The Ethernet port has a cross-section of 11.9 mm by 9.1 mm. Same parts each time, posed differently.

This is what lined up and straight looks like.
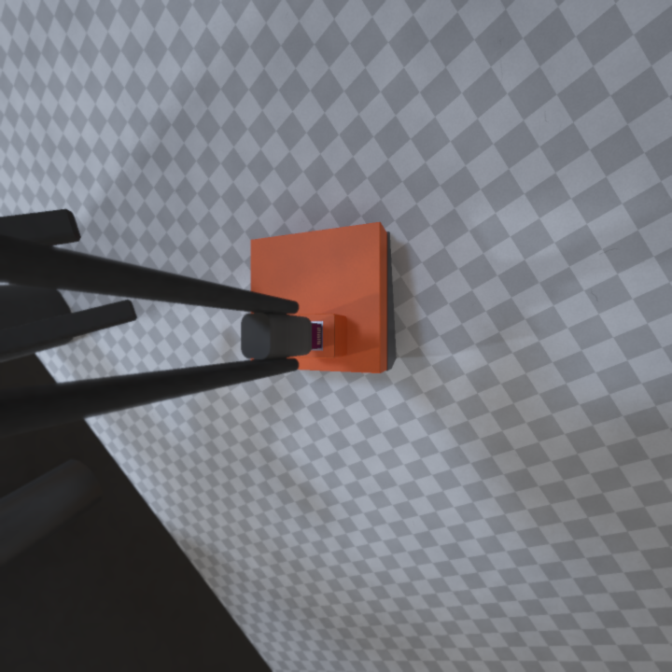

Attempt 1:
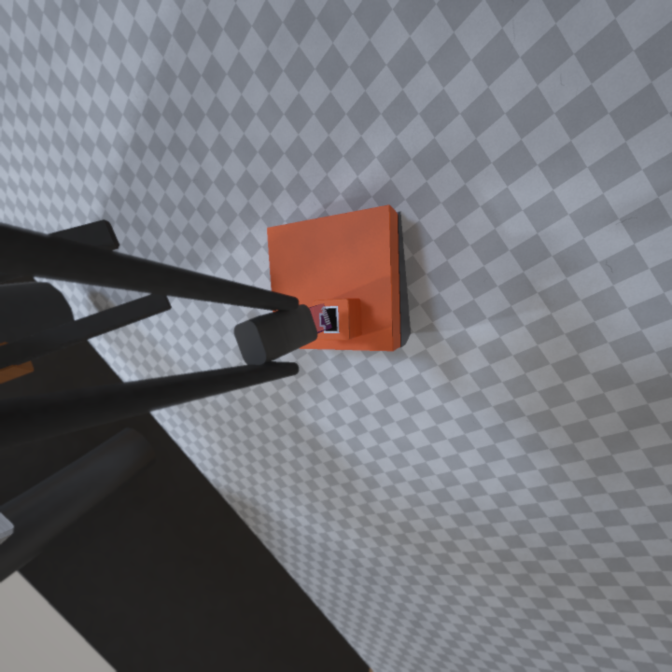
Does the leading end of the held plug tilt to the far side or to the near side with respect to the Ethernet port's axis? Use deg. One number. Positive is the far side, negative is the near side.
-6

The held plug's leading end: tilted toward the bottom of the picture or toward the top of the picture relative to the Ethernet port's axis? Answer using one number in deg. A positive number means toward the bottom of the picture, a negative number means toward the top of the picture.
-7

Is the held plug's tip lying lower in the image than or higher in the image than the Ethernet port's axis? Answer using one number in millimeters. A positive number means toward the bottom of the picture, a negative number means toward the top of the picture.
-1.9

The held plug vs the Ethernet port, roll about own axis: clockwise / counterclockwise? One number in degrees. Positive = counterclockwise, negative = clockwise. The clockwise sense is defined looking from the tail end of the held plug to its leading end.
14

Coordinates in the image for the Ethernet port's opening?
(330, 319)

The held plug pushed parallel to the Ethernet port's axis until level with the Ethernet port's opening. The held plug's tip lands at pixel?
(336, 315)

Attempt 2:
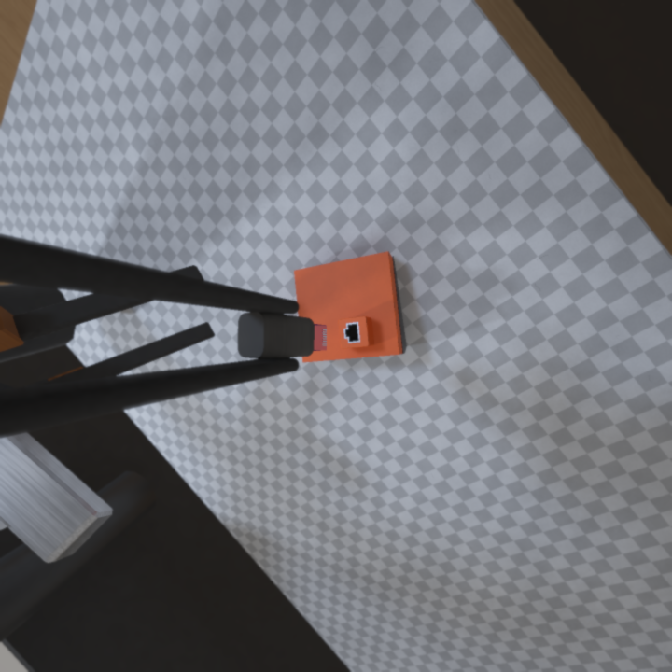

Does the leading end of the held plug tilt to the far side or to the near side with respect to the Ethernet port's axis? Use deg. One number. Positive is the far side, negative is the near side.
-8

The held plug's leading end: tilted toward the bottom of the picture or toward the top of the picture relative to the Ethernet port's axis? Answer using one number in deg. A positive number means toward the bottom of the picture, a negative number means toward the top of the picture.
1

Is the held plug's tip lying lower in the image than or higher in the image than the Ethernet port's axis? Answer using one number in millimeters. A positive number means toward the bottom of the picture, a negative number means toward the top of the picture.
3.2

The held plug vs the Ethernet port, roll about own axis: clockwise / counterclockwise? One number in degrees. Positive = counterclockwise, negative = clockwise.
-6

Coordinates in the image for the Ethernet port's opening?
(353, 332)

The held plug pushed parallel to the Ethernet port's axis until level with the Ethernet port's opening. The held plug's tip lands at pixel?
(359, 337)
